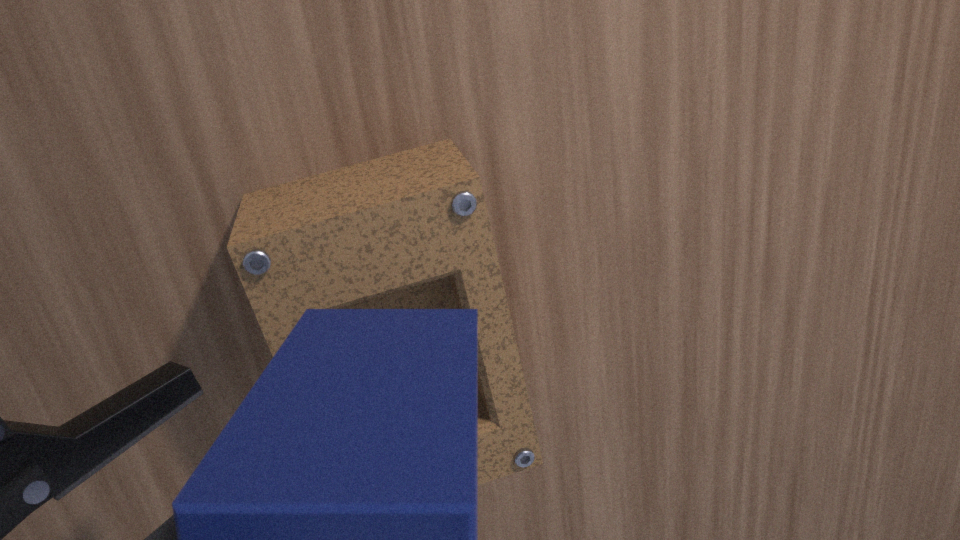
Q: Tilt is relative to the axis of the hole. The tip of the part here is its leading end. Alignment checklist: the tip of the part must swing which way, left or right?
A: left
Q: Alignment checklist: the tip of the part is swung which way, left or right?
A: right
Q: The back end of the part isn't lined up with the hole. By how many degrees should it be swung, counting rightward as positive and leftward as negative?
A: +12°
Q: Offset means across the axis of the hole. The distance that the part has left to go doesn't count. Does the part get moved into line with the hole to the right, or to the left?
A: right
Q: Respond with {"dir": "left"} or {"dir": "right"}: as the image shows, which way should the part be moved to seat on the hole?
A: {"dir": "right"}
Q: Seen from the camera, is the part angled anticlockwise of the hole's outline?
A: No
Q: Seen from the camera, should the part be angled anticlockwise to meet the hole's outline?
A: Yes
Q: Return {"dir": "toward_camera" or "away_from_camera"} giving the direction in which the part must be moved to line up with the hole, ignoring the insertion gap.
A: {"dir": "away_from_camera"}
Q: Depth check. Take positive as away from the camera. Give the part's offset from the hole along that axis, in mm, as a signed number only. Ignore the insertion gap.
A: -16.3
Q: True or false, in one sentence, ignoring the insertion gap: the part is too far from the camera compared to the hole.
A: False, it is not too far from the camera.
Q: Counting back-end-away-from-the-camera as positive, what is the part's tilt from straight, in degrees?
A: -9 degrees
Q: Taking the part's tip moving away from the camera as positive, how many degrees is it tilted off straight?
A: 9°
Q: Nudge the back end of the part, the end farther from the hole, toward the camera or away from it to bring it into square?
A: Away from it
